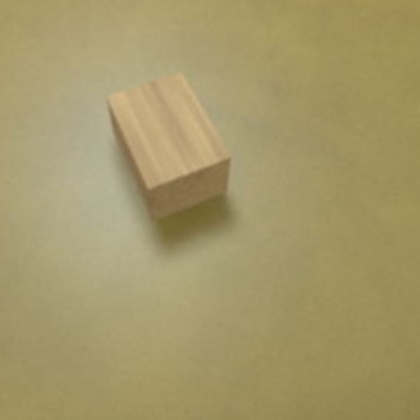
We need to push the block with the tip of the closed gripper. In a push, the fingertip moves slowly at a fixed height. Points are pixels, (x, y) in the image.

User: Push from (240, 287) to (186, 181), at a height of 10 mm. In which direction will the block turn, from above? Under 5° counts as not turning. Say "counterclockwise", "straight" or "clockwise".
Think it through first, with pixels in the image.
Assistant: In the image, it goes mostly up.
The center of mass is at (167, 144).
The push's line passes through the center of mass.
Pushing up, through the center of mass, slides it with almost no turn.
Answer: straight
